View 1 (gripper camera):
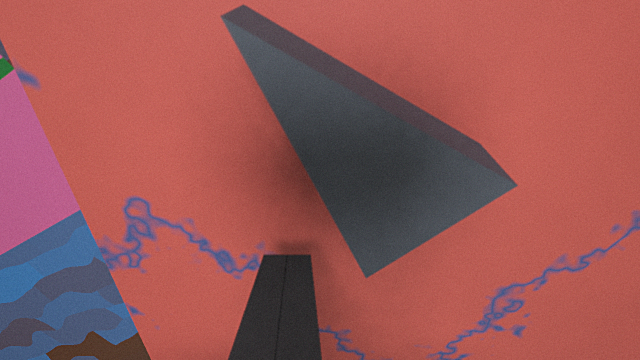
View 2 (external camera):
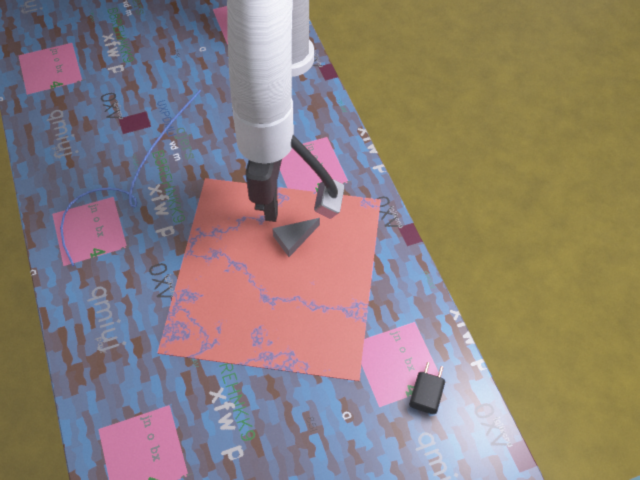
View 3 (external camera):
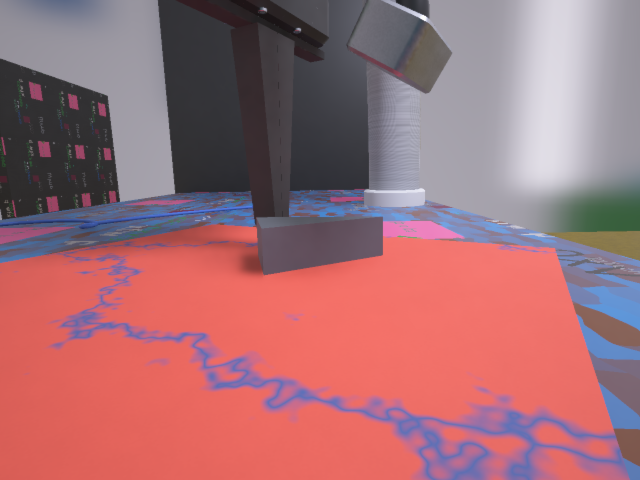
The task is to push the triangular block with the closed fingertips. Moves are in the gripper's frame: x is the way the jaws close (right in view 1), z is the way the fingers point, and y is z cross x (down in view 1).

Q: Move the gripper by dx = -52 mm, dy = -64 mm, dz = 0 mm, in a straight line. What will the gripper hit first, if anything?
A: Nothing
